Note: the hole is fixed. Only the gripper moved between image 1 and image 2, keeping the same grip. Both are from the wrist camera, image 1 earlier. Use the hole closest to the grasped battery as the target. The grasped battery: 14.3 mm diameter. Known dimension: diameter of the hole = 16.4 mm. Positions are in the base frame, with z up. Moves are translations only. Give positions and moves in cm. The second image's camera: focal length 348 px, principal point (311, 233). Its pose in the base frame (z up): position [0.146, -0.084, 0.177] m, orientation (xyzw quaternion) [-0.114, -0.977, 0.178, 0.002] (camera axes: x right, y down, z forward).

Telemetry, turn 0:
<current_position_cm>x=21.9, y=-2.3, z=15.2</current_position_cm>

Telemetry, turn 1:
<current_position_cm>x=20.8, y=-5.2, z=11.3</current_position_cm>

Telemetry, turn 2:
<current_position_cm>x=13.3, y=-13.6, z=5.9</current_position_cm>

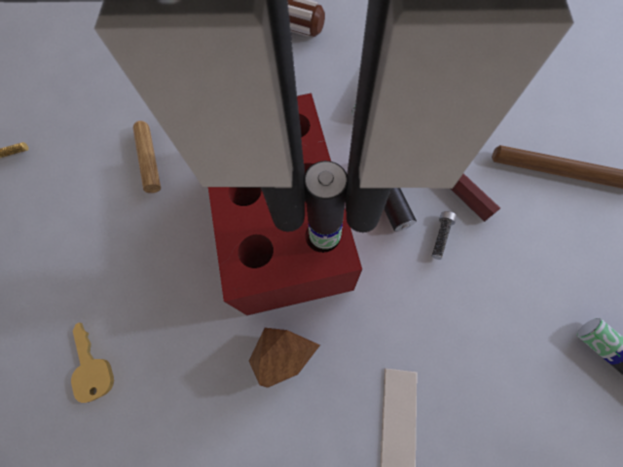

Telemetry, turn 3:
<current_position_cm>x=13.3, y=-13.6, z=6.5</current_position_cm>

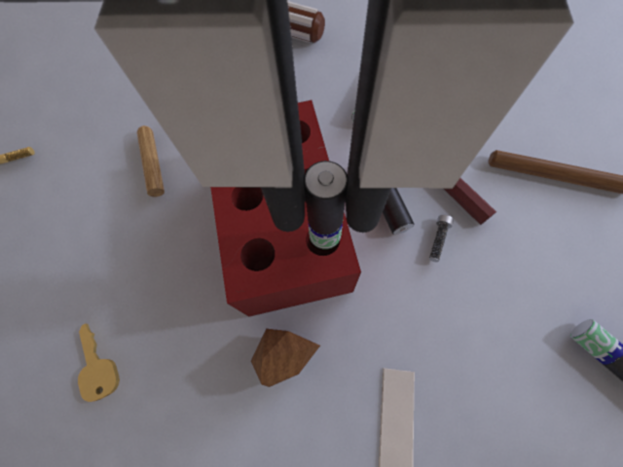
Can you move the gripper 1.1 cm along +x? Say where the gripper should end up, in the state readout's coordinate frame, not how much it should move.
x=14.4, y=-13.6, z=6.5
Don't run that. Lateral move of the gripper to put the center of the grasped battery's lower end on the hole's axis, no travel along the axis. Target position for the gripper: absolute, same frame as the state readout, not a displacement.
x=13.4, y=-13.6, z=6.5
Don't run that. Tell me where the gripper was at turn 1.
x=20.8, y=-5.2, z=11.3
